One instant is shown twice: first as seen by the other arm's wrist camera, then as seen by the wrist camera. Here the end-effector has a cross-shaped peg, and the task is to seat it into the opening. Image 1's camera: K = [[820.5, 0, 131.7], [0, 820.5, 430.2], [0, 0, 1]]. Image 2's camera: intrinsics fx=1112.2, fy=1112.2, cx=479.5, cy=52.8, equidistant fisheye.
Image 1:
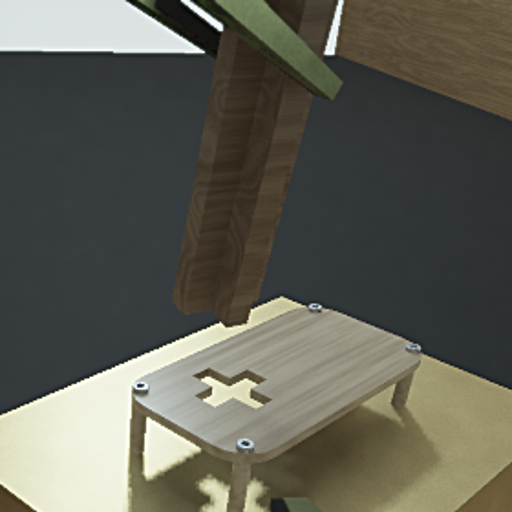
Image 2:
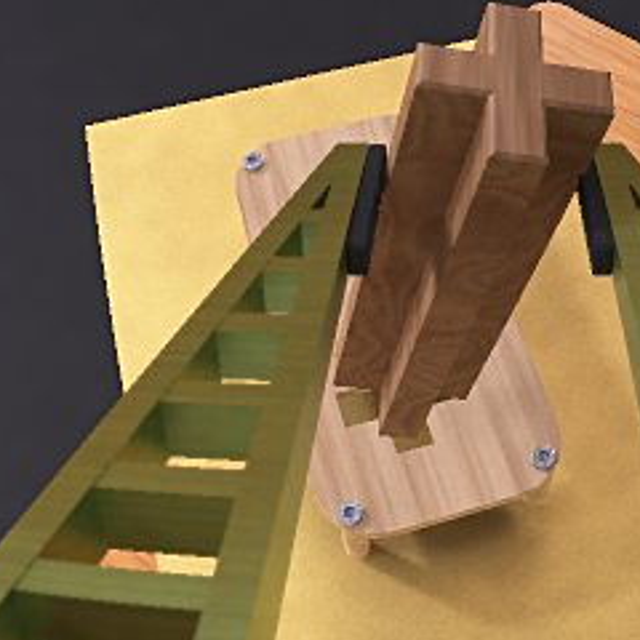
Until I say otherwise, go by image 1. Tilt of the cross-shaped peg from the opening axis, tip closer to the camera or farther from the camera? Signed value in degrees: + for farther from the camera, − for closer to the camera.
10
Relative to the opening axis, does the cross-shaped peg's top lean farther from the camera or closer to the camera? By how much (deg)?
10° closer
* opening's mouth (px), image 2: (398, 395)
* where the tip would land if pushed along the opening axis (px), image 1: (203, 396)
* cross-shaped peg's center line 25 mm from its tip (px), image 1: (233, 220)
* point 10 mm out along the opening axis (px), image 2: (397, 373)
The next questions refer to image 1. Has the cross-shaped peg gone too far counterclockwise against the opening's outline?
No
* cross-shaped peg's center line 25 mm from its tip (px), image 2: (425, 312)
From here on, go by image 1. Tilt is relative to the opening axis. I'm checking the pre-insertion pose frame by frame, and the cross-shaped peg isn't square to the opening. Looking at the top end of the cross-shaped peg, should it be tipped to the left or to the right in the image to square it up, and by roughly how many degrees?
To the left, about 5°
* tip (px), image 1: (214, 302)
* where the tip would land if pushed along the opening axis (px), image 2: (404, 442)
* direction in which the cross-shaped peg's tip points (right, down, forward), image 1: [-0.12, 0.72, 0.69]
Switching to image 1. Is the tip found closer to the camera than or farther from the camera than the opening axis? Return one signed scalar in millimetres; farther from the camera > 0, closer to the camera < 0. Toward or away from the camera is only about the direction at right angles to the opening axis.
-7
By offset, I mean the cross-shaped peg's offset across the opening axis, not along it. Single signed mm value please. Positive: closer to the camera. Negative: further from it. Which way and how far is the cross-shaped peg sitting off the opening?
7
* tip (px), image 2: (399, 377)
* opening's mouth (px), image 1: (231, 387)
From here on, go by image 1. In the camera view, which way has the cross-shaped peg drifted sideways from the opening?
To the left
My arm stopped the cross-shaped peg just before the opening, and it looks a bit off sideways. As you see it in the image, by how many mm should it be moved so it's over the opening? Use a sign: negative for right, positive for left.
-8 mm
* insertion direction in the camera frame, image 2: [-0.03, 0.68, 0.73]
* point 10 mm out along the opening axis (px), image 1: (235, 357)
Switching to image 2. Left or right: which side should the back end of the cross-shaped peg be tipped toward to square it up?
Left
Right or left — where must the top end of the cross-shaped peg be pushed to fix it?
It must be pushed to the left.
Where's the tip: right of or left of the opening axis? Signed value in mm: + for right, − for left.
0
